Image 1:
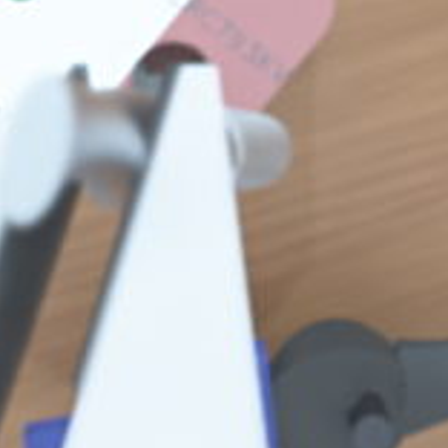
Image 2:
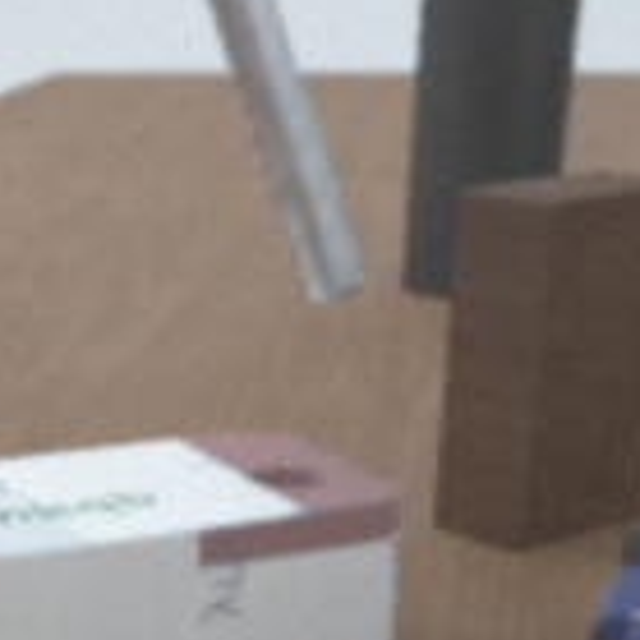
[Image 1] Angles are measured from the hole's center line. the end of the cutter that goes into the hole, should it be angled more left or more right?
left
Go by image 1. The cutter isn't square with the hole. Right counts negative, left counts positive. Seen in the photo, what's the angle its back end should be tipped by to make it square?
-9°
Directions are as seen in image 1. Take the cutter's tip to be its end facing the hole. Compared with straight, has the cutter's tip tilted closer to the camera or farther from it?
Farther from the camera.
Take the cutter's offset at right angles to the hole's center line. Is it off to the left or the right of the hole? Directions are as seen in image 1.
right
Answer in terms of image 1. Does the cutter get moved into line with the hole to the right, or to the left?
left
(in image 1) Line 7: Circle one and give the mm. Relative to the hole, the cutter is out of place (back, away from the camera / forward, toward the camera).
Back, away from the camera, 3.7 mm
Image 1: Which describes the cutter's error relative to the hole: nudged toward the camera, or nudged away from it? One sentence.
It's nudged away from the camera.
